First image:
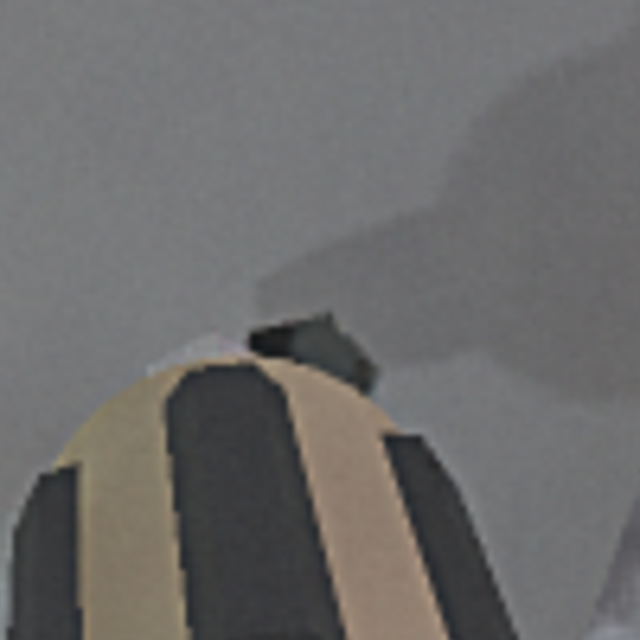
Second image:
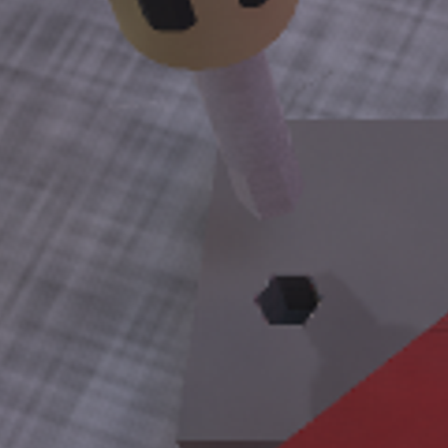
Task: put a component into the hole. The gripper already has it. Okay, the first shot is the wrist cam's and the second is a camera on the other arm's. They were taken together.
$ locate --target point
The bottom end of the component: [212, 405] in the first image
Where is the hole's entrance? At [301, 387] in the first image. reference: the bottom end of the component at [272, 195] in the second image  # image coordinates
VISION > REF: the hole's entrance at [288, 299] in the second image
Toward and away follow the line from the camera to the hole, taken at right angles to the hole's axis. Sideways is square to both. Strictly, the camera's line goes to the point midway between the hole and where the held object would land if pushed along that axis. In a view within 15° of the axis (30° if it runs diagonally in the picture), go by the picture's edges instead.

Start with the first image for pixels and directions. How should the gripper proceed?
Turn the component 17° clockwise, as seen from its rear end. Shift the component 5 mm to the right and 2 mm toward the bottom of the picture. Then push it straight in.

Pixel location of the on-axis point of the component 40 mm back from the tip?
[241, 584]

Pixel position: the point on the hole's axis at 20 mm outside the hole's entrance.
[327, 466]

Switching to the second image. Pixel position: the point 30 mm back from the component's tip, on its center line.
[219, 34]

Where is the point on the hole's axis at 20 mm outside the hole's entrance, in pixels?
[256, 213]

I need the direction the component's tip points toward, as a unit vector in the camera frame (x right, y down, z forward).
[0.00, 0.50, 0.87]

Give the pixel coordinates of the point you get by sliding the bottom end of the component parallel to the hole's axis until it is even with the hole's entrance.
[294, 258]

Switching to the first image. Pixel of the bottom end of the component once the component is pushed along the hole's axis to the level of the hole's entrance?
[199, 351]

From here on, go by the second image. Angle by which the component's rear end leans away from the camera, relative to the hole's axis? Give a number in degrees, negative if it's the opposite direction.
1

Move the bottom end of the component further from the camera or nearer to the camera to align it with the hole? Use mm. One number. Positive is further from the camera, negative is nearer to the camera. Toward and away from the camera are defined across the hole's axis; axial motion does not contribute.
-5

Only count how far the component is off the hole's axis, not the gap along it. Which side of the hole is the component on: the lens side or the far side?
the far side
